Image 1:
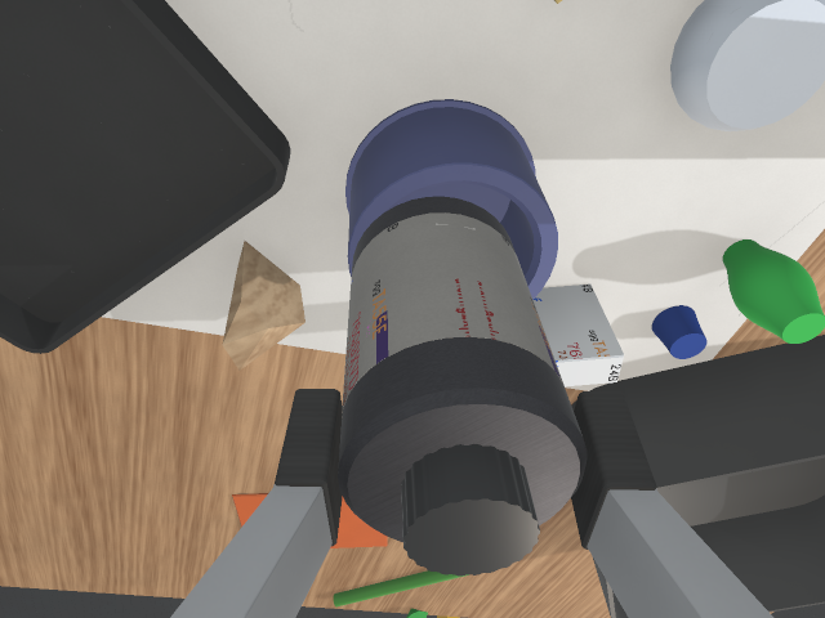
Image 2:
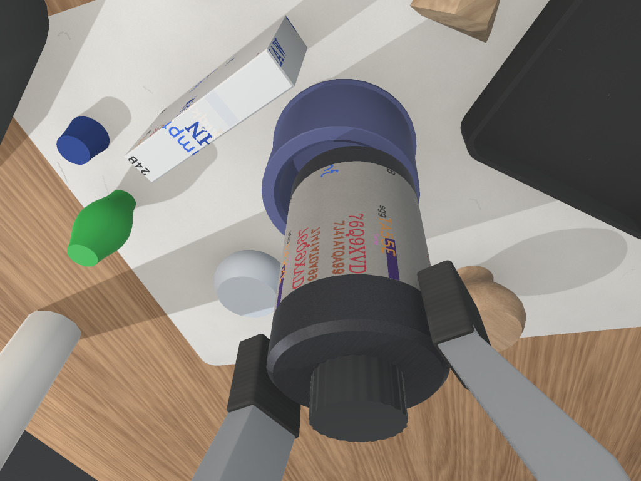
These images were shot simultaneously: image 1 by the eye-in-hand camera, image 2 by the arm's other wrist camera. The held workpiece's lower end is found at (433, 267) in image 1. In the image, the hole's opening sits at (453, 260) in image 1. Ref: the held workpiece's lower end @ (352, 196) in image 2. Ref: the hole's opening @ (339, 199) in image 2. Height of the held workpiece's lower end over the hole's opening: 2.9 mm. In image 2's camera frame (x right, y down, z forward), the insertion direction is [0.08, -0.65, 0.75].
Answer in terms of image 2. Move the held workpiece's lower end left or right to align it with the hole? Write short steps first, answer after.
Leading end at (352, 196), hole at (339, 199)
Gap along the axis ≈ 2.9 mm
Pushed straight in, it lands at (352, 192)
Its miss has a component of 12.9 px right
Scale that way ≈ 2.37 px/mm
Offset = 12.9 / 2.37 = 5.4 mm
So: Left
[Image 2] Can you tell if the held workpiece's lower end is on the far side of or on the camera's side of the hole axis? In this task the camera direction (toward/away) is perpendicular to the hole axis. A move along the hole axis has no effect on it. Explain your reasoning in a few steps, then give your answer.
Image 2: leading end at (352, 196), hole at (339, 199)
Image 1: leading end at (433, 267), hole at (453, 260)
Let g be the gap along the axis, d the offset away from image 2's camera, and s the offset to the right in image 2
s ≈ 5.4 mm
In image 2 it looks -1.6 mm out along the axis: 0.58 g + 0.81 d - 0.02 s = -1.6
In image 1 it looks 1.0 mm out along the axis: 0.6 g - 0.58 d - 0.55 s = 1.0
Solving: g = 2.9 mm, d = -3.9 mm
So: Camera's side
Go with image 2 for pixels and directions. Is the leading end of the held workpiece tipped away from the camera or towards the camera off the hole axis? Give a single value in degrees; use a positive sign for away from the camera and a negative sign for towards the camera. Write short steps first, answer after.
If it were straight, the held workpiece would be seen about 35° from end-on
It's seen about 38° from end-on
Its tail end leans 38 - 35 = 3° away from the camera, so its leading end points towards the camera
So: -3
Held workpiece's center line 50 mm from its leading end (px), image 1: (448, 377)
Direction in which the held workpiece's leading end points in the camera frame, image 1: [-0.05, -0.60, 0.80]
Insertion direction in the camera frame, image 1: [-0.06, -0.65, 0.76]
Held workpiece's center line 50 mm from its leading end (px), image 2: (354, 291)
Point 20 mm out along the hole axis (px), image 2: (336, 229)
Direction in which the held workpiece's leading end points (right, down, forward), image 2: [0.04, -0.69, 0.72]
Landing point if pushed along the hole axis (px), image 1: (432, 262)
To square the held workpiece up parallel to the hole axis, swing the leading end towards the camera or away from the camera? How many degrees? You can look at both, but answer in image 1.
Towards, 4°
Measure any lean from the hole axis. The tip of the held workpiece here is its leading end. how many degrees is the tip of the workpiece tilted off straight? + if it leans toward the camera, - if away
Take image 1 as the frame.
-4°
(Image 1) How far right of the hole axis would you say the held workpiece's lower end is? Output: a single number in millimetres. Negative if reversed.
-6.6
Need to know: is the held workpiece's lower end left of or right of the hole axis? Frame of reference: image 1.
Left
